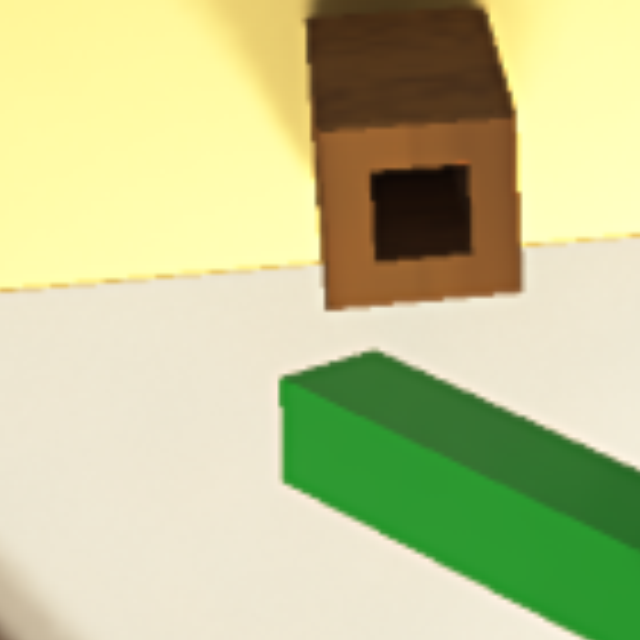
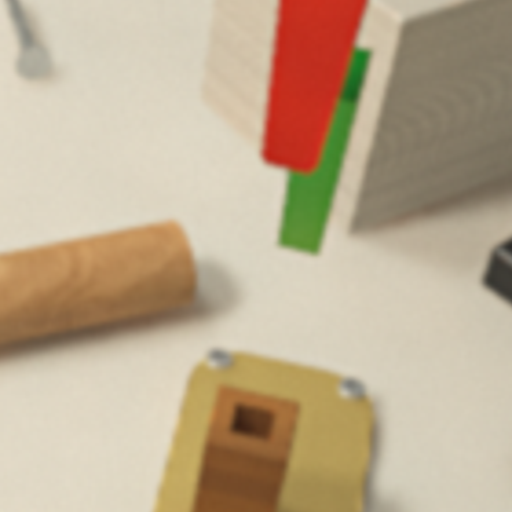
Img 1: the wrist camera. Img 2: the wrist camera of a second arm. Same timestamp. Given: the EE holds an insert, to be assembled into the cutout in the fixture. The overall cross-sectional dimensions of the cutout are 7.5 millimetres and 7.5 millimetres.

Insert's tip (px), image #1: (326,413)
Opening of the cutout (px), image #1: (421,213)
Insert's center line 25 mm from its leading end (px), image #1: (568,532)
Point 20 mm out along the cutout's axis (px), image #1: (438,305)
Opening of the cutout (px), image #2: (253,421)
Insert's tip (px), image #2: (302,232)
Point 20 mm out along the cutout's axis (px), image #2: (269,347)
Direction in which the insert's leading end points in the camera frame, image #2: [0.21, 0.24, 0.95]
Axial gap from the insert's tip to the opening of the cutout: 4.0 cm
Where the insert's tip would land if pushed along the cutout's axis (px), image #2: (266,390)
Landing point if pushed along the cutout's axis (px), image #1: (309,207)
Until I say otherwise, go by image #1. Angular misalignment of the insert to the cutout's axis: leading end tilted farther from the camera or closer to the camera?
Closer
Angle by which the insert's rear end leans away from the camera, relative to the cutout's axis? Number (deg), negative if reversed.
3
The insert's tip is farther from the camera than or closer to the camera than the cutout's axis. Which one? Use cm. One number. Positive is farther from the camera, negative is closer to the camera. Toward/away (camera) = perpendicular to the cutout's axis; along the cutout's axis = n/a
-0.2
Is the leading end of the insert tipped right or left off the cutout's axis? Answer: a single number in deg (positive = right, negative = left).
-32
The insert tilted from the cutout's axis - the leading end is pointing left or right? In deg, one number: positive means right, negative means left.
-32
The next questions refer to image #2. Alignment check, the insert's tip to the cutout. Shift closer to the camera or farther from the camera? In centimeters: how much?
Closer, 0.8 cm
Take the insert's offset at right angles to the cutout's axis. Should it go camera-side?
Yes.
